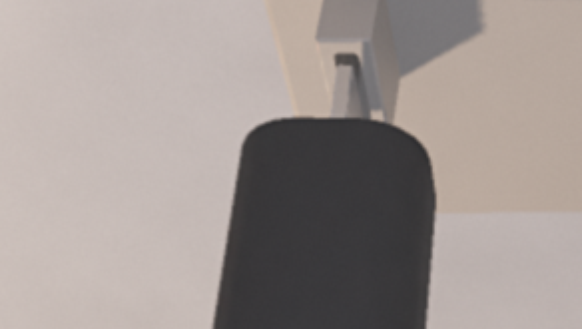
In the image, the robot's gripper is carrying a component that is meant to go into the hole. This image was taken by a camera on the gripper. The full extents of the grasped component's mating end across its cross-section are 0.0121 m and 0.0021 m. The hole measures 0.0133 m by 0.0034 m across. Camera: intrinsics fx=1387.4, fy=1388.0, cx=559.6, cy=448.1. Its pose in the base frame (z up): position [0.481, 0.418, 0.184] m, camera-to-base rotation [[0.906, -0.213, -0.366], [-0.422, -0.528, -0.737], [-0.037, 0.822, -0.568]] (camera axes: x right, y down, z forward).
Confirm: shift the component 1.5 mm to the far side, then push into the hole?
No. Swing the component's back end 2.7° left and 7.9° to the near side, pivoting on its tip. Twist it 2.4° counterclockwise, as seen from its back end. Then make that move, and push it straight in.
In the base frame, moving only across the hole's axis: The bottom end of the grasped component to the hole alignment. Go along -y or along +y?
-y
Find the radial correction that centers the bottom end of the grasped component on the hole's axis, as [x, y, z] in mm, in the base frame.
[-0.7, -1.3, 0.0]
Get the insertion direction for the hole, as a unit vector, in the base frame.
[0.00, 0.00, -1.00]
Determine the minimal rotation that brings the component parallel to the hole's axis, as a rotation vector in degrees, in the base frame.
[-8, 3, 0]
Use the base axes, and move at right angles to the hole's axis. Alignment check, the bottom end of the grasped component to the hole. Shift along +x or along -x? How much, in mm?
0.7 mm -x
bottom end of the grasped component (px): [351, 95]
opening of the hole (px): [354, 92]
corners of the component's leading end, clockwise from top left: [337, 65], [352, 65], [364, 123], [350, 123]
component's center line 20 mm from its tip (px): [336, 219]
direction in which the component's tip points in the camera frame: [0.03, -0.90, 0.44]
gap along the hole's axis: 2.2 mm
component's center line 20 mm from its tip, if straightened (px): [331, 204]
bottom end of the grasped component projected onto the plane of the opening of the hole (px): [353, 83]
